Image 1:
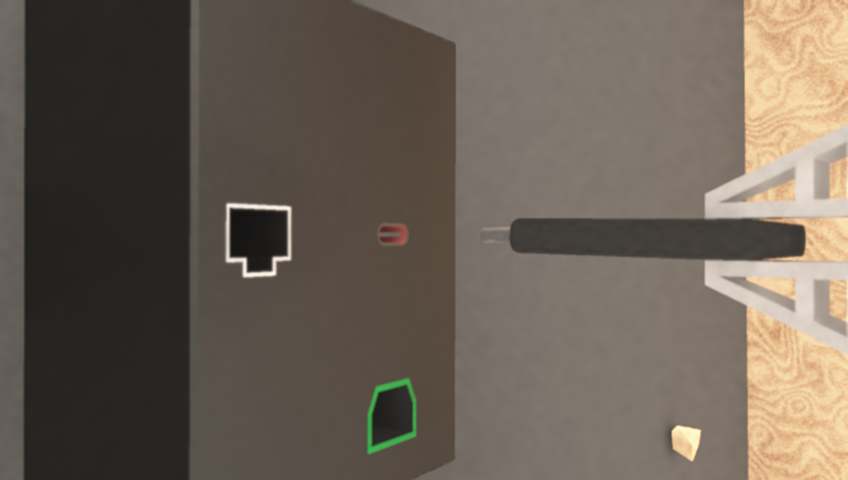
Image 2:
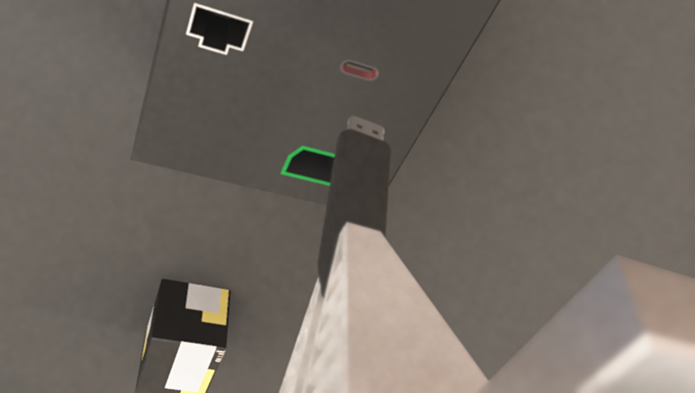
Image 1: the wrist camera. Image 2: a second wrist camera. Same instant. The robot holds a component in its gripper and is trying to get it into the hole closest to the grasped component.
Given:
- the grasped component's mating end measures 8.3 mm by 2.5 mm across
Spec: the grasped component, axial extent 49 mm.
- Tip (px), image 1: [494, 235]
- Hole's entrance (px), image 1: [393, 234]
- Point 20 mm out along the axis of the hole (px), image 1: [490, 234]
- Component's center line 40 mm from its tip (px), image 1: [730, 239]
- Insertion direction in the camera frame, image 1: [-0.85, 0.00, 0.53]
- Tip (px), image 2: [366, 124]
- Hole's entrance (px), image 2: [359, 70]
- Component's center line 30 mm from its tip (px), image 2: [355, 219]
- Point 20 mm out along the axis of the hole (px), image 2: [366, 121]
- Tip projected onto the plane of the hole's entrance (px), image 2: [359, 70]
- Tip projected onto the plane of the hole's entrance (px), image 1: [392, 235]
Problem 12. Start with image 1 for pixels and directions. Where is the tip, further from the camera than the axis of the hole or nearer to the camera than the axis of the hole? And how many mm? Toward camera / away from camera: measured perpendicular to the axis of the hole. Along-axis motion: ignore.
Nearer, 0.1 mm
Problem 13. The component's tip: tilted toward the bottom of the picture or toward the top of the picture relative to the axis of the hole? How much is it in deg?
Up, 1 degree
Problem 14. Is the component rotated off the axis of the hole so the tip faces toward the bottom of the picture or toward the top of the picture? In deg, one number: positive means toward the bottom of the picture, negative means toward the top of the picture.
-1
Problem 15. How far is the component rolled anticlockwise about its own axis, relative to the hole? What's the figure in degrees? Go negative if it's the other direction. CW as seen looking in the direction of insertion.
0
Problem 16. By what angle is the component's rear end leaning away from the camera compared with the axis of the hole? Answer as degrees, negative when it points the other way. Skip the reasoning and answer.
-9
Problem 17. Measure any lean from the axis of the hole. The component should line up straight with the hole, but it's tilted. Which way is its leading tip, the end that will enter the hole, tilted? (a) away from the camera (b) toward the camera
a
